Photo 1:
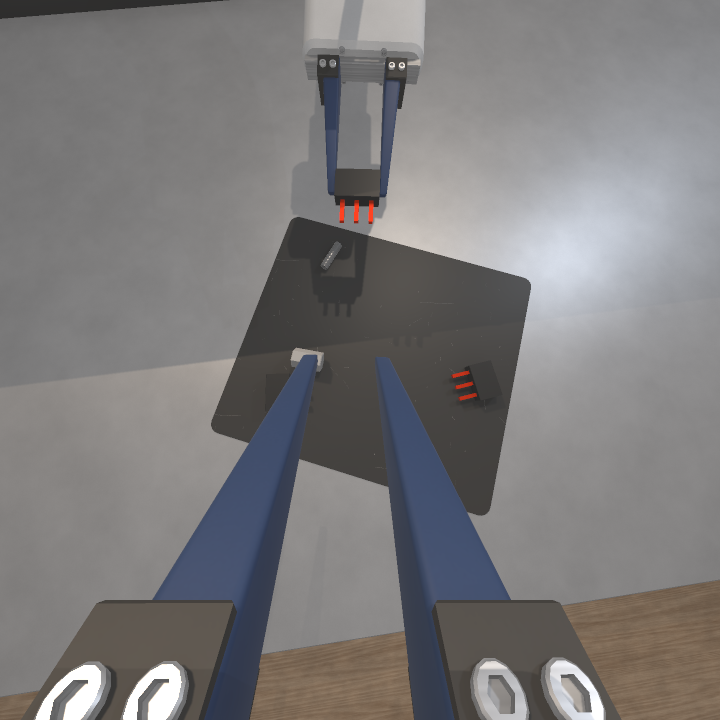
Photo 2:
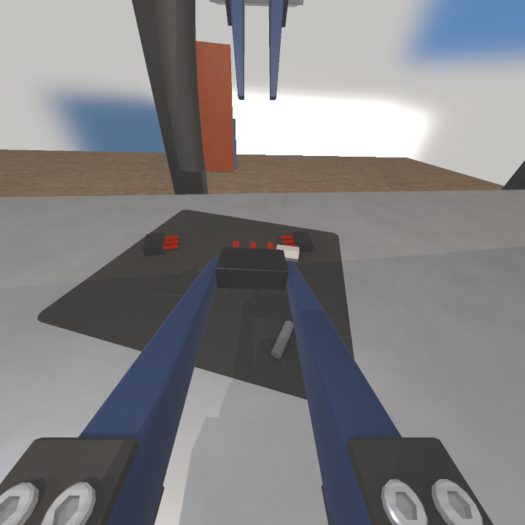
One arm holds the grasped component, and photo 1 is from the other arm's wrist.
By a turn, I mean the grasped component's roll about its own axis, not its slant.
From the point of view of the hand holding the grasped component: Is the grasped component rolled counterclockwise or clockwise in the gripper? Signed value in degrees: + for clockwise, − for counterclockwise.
+1.0
